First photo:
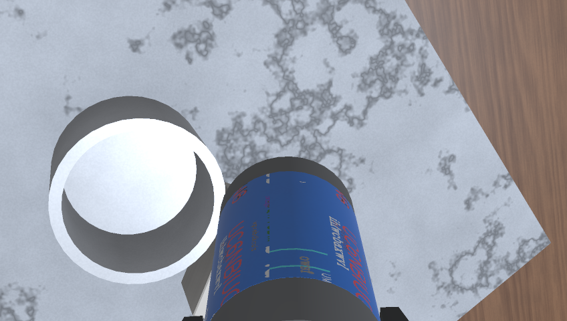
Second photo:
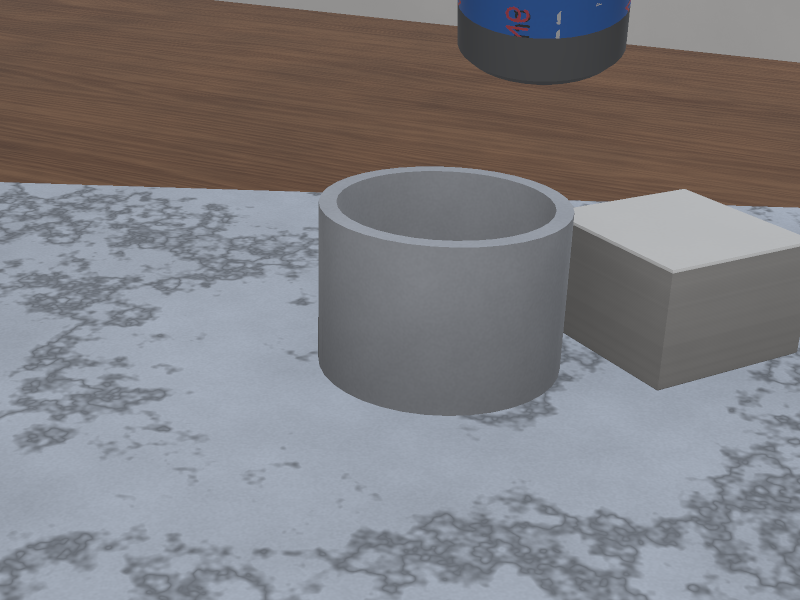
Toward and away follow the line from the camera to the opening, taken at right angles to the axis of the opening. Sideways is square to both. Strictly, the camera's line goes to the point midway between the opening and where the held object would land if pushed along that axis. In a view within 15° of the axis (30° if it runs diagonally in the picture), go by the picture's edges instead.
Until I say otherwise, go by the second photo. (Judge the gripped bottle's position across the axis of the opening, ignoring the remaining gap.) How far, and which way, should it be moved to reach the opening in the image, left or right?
21.3 mm left

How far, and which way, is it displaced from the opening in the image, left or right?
21.3 mm right

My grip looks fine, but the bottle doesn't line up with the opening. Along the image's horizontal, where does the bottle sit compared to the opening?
To the right of it.

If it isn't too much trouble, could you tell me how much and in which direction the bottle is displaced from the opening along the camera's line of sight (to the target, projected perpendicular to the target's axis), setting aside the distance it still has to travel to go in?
39.6 mm away from the camera

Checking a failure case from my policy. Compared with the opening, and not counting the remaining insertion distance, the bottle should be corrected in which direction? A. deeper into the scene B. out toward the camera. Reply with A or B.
B

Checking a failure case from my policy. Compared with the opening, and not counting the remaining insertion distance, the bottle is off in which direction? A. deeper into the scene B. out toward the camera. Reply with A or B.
A

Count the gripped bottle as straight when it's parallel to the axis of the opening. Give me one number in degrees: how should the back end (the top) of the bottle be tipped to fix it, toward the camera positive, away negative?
-16.6°

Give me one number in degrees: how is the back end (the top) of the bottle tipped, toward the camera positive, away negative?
+16.6°

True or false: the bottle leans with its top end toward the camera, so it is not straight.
True

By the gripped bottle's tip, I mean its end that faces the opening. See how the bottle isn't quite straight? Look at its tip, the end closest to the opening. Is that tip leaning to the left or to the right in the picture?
Right

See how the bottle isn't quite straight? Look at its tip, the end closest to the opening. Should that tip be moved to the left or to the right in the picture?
Left
